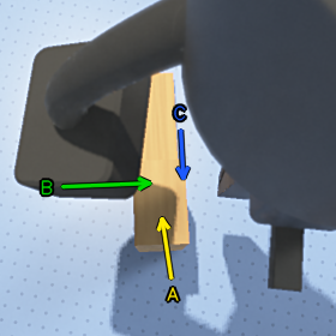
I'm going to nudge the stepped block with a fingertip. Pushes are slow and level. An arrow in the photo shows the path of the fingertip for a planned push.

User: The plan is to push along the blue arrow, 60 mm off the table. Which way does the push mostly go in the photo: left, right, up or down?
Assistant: down

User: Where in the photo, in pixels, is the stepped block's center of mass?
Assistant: (158, 193)

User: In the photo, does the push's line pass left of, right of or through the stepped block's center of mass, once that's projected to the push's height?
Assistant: Right of it

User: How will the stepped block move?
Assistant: It slides, and turns clockwise by about 10° (seen from above).
